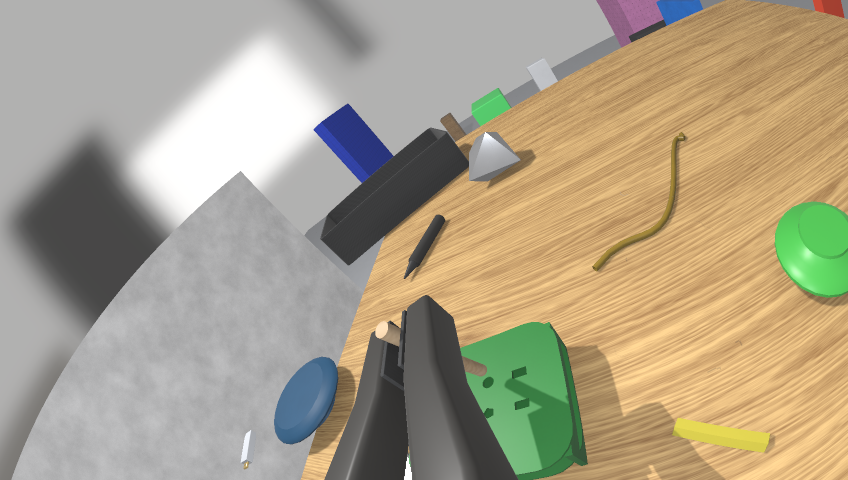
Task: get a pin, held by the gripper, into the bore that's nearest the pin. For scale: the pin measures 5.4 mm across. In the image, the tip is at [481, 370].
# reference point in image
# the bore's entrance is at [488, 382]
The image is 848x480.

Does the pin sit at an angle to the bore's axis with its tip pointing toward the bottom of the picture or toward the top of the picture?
Up
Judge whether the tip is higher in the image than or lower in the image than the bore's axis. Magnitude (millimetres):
2.3 mm higher
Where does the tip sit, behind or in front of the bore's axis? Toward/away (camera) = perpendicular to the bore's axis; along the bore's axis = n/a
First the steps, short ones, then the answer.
Tip at [481, 370], bore at [488, 382]
Gap along the axis ≈ 12.5 mm
Pushed straight in, it lands at [495, 381]
Its miss has a component of 5.0 px toward the viewer
Scale that way ≈ 1.68 px/mm
Offset = 5.0 / 1.68 = 3.0 mm
Answer: In front
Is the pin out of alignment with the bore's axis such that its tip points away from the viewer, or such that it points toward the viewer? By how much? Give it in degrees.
10 degrees away
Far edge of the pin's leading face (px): [477, 367]
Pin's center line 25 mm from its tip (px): [447, 357]
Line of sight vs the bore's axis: 39 degrees
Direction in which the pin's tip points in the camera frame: [0.63, 0.50, 0.60]
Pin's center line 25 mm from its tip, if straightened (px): [448, 342]
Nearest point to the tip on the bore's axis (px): [474, 371]
